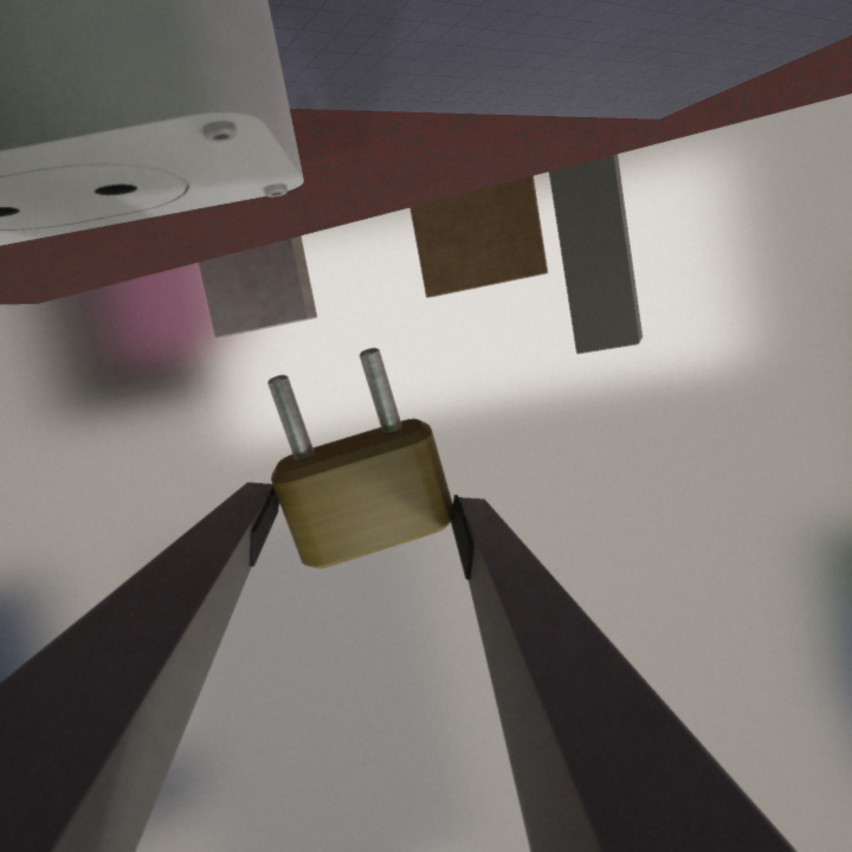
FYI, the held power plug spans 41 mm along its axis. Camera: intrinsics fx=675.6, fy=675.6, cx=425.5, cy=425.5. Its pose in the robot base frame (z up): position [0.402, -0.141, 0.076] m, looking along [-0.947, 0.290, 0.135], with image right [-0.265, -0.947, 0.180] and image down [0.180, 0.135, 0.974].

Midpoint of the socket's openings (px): (56, 201)
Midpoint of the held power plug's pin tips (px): (322, 363)
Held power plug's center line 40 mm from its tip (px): (379, 536)
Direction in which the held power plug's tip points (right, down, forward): [-0.26, -0.91, -0.31]
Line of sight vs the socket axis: 76°

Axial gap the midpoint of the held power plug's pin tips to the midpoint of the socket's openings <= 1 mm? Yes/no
No
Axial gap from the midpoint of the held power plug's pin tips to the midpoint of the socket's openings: 32.8 mm
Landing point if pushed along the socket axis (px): (288, 196)
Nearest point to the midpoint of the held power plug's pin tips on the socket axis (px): (107, 406)
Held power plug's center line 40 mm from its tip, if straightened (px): (361, 553)

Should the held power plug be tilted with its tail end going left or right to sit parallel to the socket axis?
Left

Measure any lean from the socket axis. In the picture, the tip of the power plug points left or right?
left

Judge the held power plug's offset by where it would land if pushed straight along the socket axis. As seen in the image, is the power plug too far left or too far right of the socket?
Too far right

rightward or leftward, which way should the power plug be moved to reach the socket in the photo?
leftward

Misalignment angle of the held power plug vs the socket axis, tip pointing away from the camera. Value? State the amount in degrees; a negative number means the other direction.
-9

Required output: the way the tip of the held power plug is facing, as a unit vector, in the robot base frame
[0.20, 0.03, -0.98]

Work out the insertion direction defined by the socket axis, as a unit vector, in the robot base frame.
[0.00, 0.00, -1.00]

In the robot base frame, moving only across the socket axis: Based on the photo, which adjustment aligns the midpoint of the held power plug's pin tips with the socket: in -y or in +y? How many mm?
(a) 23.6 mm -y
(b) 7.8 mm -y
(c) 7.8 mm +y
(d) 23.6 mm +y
d

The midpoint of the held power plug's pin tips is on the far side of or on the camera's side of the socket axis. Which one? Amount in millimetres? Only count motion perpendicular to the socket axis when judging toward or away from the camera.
Far side, 15.7 mm

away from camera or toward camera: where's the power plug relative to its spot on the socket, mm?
away from camera, 15.7 mm

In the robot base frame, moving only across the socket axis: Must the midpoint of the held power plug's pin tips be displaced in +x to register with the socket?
Yes

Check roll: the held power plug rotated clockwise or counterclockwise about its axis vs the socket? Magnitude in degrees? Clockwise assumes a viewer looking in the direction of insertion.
Clockwise, 5°
